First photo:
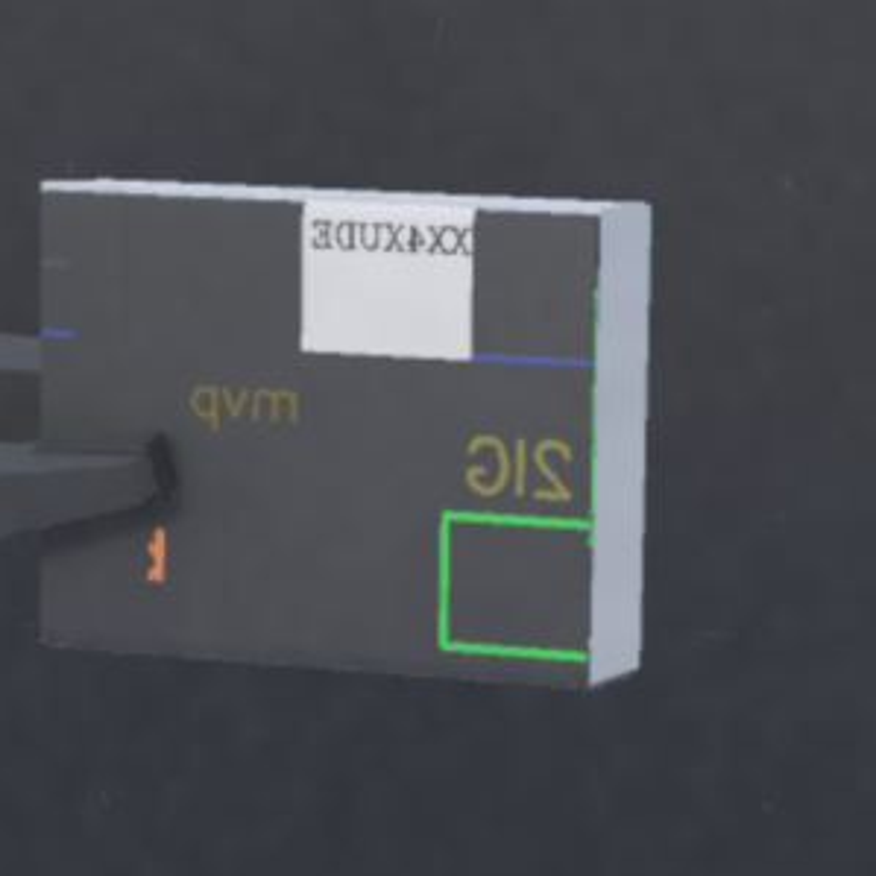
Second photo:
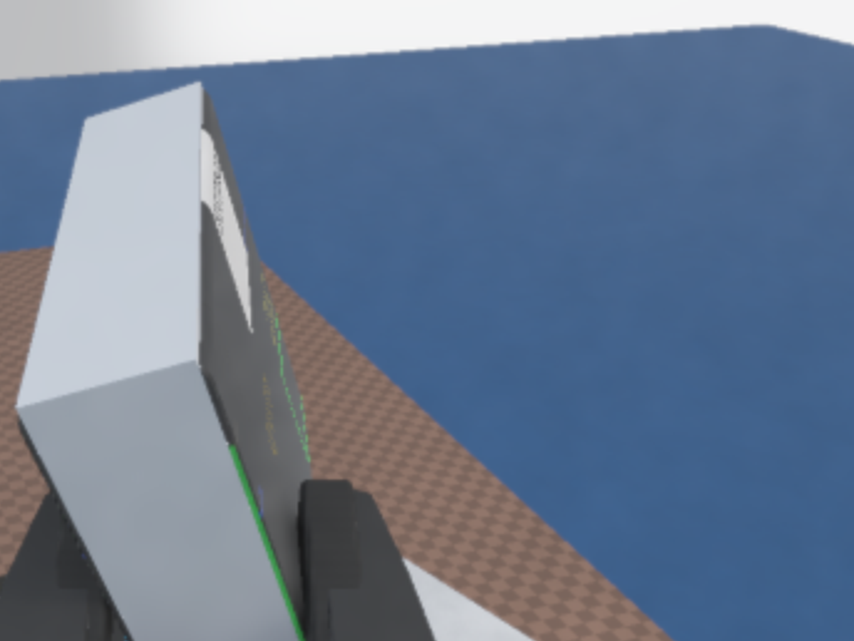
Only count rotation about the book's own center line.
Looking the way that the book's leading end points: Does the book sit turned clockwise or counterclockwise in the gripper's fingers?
Counterclockwise
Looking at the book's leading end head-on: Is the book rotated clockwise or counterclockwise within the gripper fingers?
Clockwise
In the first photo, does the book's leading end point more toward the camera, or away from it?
Toward
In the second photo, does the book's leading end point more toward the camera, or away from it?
Away
